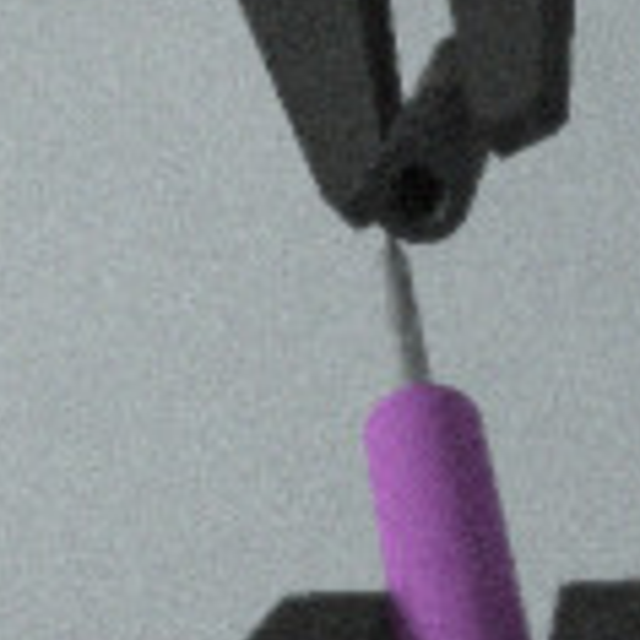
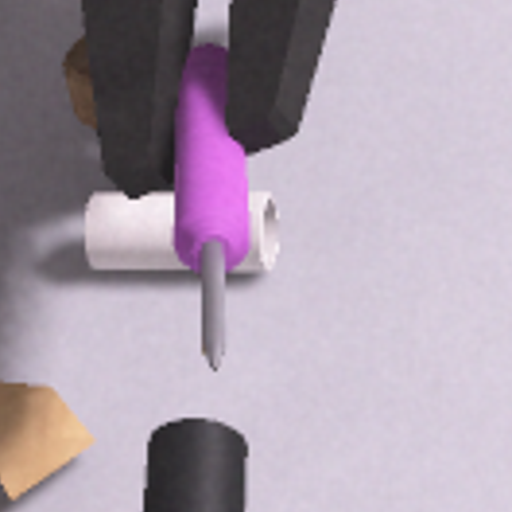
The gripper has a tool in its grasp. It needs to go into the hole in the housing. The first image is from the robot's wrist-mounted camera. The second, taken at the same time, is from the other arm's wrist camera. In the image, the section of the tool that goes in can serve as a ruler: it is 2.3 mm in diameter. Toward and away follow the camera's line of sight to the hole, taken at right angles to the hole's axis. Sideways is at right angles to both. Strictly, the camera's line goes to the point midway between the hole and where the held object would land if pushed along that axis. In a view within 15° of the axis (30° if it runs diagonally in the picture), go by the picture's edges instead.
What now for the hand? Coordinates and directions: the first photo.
Tilt the tool's back end 19 deg left and 7 deg closer to the camera, pivoting on its leading end. Move the tool 0.8 mm right and 0.7 mm closer to the camera. Then slide it straight in.
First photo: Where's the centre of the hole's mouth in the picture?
(418, 194)
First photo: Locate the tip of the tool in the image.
(388, 234)
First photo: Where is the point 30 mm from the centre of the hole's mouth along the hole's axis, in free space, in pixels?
(344, 360)
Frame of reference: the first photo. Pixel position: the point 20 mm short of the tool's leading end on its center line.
(419, 409)
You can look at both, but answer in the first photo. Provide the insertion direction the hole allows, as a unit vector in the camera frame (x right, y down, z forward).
[0.04, -0.30, 0.95]
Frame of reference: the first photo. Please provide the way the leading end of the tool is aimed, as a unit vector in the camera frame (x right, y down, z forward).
[-0.21, -0.51, 0.83]
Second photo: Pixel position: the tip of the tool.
(214, 369)
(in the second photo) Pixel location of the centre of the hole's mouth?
(197, 446)
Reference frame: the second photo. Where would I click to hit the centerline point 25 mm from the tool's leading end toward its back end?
(211, 225)
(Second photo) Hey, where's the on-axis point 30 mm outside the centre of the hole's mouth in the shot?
(215, 177)
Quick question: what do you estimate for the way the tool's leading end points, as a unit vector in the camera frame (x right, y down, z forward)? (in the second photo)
[0.07, 0.49, -0.87]
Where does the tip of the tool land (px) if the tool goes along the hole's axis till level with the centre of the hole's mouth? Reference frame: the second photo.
(210, 444)
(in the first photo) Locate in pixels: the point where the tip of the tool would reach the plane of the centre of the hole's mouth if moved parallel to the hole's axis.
(404, 198)
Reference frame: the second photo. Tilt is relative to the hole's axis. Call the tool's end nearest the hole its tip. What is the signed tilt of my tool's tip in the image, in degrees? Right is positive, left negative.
2°
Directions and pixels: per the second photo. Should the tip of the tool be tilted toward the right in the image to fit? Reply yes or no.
no
